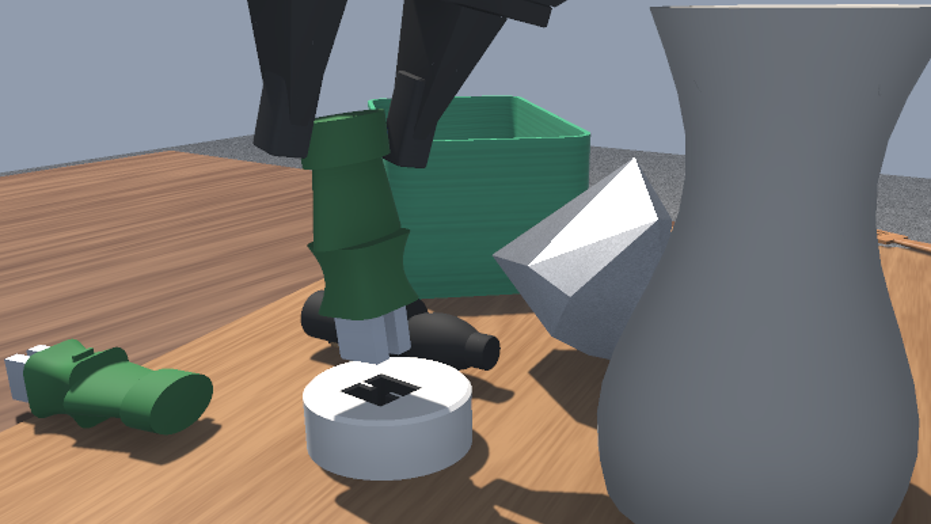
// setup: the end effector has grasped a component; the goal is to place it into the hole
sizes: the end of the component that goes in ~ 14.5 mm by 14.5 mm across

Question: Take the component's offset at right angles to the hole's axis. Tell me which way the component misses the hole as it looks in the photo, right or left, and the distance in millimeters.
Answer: Left, 0.8 millimeters

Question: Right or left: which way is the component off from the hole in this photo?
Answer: It's off to the left.

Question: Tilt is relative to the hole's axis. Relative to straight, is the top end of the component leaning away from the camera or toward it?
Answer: It leans 2 degrees away from the camera.

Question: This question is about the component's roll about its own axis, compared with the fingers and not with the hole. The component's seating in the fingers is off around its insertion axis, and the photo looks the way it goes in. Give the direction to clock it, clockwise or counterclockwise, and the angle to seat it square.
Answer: clockwise, 7°

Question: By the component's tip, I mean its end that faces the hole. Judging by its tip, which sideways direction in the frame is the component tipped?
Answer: Right

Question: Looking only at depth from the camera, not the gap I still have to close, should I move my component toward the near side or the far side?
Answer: Toward the far side.

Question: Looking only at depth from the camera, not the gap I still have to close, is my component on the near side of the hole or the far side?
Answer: It's on the near side.

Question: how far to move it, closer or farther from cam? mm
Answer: farther, 5.0 mm
